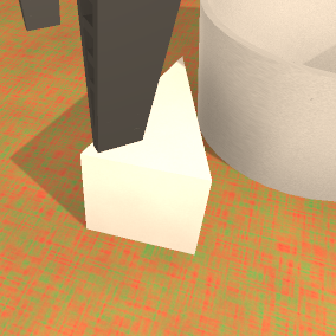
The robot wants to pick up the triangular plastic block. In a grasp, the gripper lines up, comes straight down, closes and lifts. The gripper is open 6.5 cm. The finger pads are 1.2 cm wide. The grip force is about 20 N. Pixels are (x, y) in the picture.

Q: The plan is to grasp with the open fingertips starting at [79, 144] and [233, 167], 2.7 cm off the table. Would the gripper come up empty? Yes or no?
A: No
